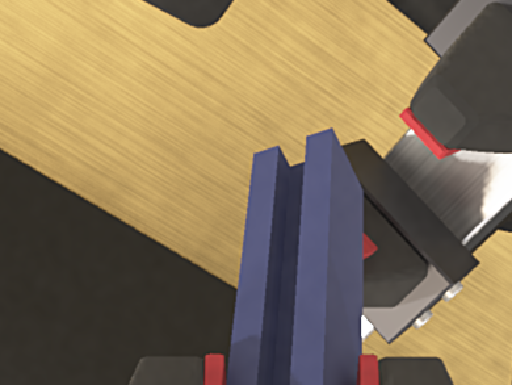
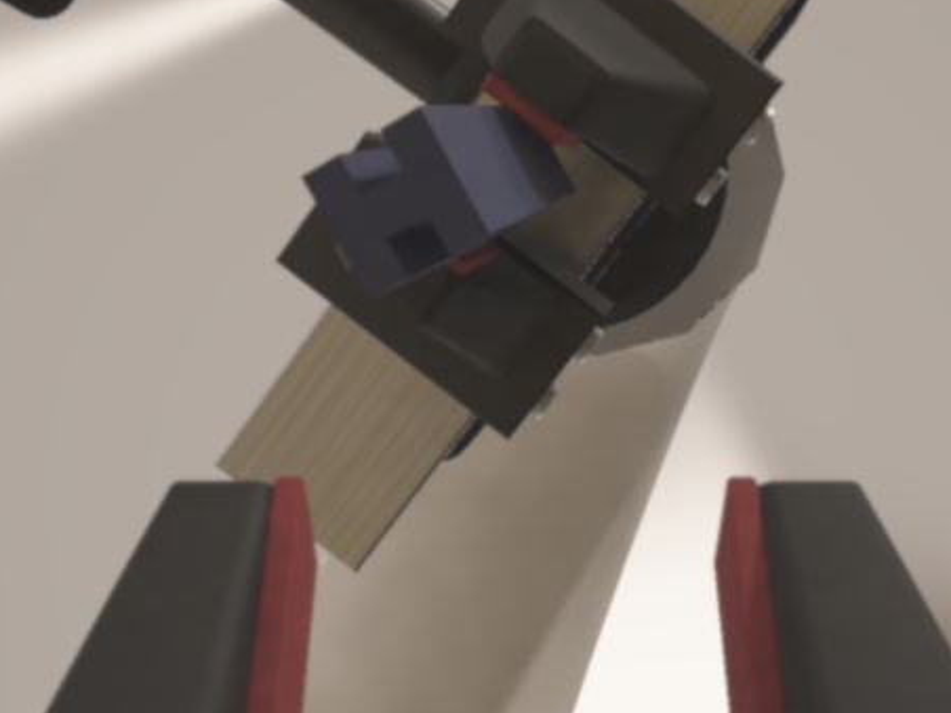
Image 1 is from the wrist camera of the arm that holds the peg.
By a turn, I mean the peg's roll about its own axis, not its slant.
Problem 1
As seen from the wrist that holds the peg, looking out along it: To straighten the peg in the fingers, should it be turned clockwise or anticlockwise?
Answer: Clockwise

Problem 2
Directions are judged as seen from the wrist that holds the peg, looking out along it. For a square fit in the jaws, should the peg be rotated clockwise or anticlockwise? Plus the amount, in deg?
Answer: 24 deg clockwise

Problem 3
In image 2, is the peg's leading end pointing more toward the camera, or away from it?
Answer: Toward

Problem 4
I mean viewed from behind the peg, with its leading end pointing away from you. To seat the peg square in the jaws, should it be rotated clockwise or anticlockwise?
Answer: Clockwise

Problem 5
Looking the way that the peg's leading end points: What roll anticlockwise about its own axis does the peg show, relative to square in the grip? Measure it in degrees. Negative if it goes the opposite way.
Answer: 24
